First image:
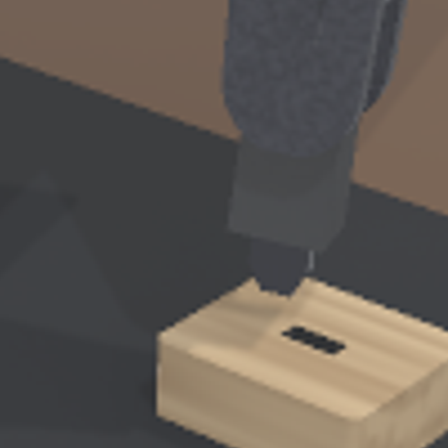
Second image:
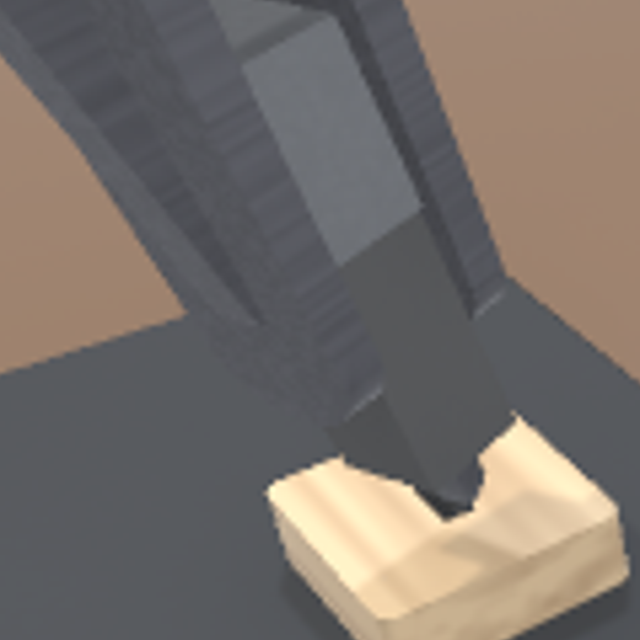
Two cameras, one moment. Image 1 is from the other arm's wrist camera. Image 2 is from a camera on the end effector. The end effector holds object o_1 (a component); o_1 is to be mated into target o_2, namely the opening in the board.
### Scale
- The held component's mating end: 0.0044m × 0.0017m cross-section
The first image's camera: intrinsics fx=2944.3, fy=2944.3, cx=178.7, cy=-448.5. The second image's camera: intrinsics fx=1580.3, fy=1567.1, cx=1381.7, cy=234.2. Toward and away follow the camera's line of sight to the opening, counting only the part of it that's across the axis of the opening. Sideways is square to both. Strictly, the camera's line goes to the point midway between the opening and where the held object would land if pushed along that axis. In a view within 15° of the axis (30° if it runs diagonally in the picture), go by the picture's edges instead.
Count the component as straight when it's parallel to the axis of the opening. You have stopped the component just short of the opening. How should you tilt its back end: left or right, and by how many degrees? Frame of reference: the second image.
Right, 9°
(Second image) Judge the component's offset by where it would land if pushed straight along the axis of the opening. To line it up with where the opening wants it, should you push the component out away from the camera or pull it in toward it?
Push out
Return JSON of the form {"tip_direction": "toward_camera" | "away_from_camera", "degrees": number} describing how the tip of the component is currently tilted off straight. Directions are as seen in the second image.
{"tip_direction": "away_from_camera", "degrees": 2}
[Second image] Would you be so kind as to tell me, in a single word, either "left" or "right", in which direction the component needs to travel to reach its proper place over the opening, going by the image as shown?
left
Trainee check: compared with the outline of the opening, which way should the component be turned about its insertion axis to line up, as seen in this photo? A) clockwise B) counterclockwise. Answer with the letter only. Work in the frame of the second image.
A
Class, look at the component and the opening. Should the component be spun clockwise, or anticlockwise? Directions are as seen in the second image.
clockwise
